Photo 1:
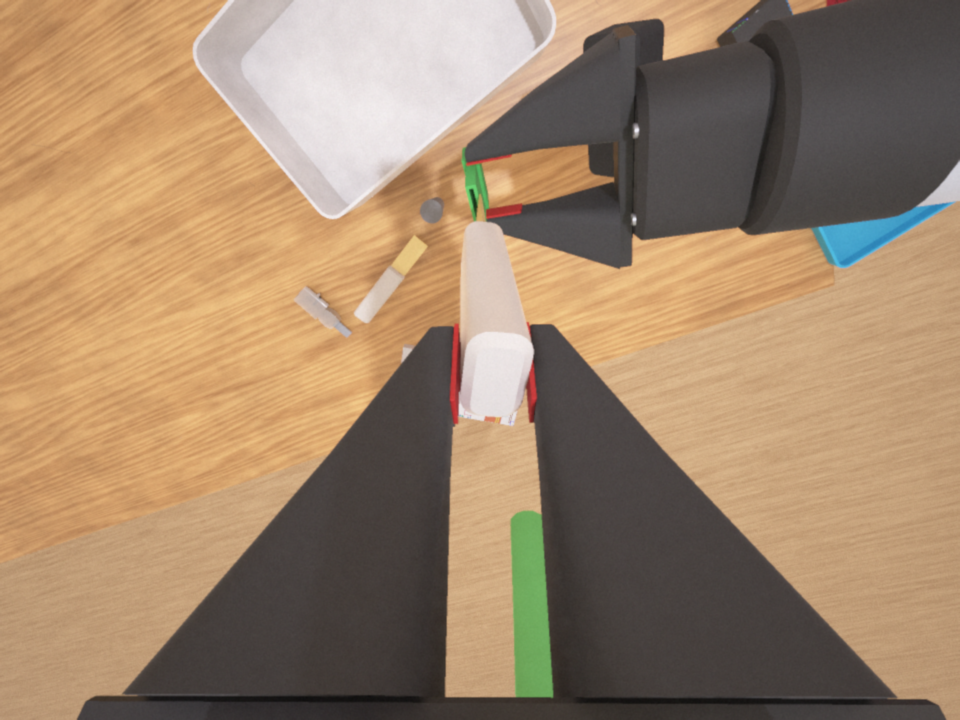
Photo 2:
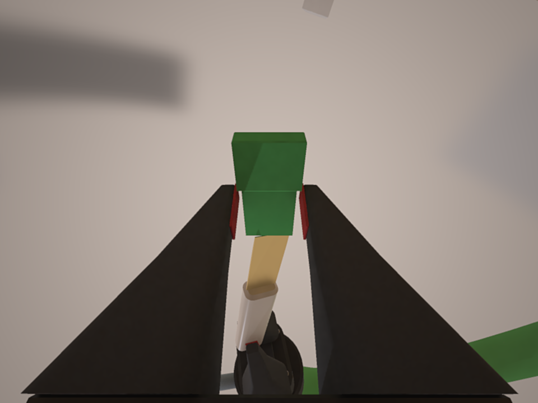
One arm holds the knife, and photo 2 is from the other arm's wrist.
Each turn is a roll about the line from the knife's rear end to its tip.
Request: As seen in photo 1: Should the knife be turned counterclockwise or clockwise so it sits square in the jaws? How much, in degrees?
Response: 8.8° counterclockwise
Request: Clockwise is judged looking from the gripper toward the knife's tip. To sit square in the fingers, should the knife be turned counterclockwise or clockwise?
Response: counterclockwise
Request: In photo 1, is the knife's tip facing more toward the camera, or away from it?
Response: away
